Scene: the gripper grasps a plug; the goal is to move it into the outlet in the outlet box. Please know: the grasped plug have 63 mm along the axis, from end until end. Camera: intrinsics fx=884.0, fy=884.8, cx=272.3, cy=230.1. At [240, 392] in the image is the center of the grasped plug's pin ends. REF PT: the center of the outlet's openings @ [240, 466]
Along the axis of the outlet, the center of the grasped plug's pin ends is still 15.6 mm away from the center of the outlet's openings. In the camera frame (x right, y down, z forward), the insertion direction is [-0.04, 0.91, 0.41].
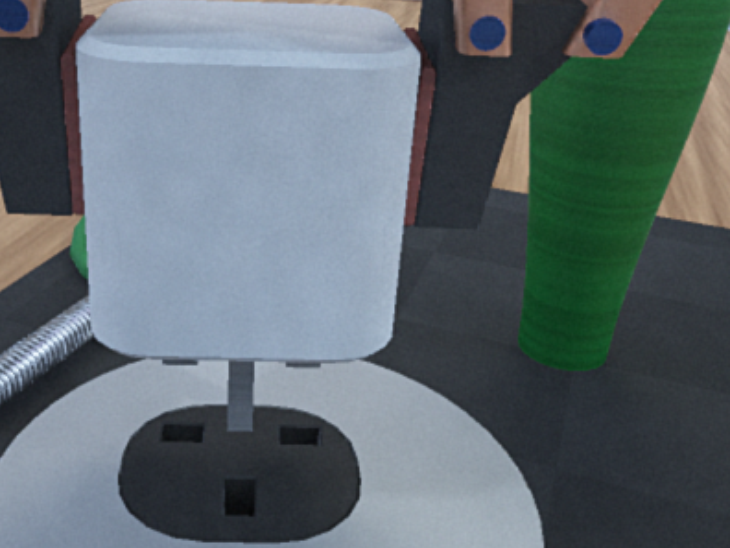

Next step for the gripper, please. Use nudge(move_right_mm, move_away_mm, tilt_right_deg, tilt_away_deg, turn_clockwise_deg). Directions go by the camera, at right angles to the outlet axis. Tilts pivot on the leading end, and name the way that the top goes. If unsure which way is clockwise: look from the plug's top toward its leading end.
nudge(0.3, -0.2, 0, 0, 0)
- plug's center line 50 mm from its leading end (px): [248, 108]
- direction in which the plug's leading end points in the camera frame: [-0.04, 0.91, 0.41]
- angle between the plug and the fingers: 7 degrees
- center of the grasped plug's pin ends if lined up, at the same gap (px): [242, 393]
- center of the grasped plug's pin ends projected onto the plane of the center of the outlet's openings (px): [238, 465]
